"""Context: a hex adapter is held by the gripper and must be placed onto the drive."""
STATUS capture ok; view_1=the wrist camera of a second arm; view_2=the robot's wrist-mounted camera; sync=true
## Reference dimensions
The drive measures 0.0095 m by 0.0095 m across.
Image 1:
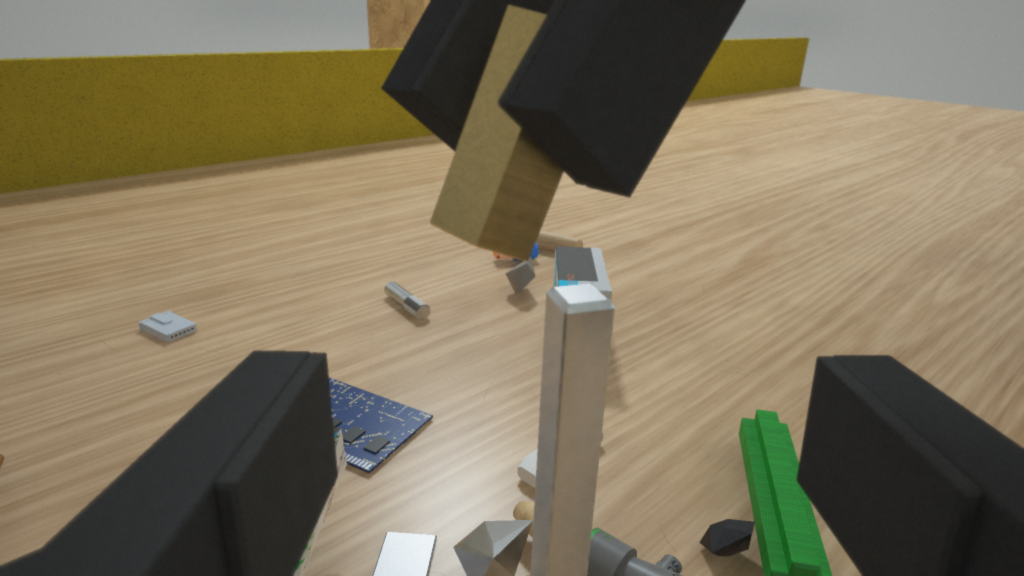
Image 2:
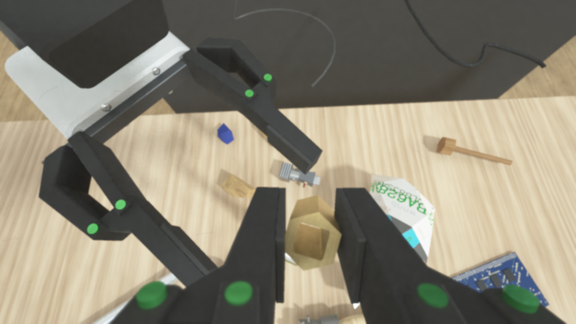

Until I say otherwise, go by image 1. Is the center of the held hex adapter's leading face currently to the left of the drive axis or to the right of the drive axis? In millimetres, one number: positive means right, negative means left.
-17.3
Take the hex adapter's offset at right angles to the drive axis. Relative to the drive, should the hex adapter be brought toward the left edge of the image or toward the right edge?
It should be brought toward the right edge.
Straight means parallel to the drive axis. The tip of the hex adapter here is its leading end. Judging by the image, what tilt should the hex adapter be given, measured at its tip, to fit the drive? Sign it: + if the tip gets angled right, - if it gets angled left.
18.9°
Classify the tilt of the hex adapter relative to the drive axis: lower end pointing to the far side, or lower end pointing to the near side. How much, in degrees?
13.4° to the near side
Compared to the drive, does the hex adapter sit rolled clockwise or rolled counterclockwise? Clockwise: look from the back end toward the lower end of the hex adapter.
counterclockwise
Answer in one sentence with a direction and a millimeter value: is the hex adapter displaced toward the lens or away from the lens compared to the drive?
It is displaced 2.5 mm toward the lens.
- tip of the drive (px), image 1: (580, 293)
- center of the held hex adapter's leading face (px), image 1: (480, 240)
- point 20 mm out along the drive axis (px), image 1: (589, 180)
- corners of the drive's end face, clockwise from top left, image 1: (551, 286), (591, 282), (610, 300), (568, 305)
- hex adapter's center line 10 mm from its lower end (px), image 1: (502, 182)
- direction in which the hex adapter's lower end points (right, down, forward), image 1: [-0.36, 0.91, 0.18]
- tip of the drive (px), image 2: (290, 249)
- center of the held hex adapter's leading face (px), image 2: (312, 215)
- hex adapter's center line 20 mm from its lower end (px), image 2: (311, 228)
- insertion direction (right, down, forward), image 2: [0.04, 0.36, 0.93]
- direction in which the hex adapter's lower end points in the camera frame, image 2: [0.11, -0.03, 0.99]
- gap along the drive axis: 9.9 mm
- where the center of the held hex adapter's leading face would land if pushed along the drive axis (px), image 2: (311, 218)
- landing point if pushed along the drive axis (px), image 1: (480, 294)
